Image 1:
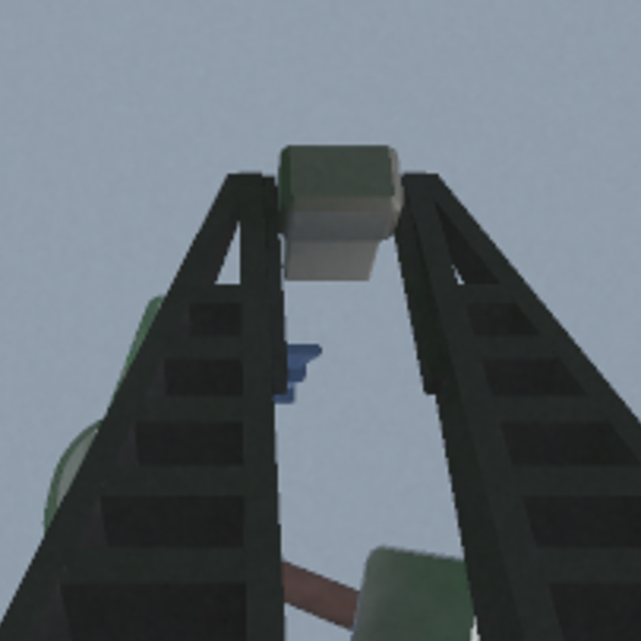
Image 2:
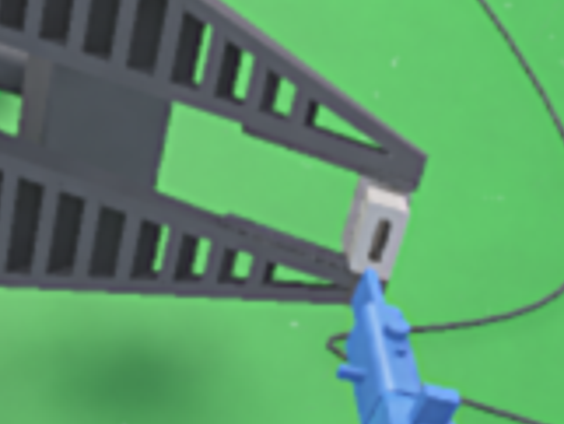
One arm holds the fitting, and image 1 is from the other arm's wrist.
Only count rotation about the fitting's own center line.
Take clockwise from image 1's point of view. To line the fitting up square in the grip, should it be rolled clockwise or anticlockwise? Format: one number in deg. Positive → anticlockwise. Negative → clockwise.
-20

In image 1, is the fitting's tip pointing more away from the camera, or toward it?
toward

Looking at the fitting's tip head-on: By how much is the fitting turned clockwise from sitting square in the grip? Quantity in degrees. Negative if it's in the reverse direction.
-20

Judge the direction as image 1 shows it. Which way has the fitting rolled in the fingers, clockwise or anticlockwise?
anticlockwise

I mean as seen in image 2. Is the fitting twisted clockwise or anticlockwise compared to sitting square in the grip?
clockwise
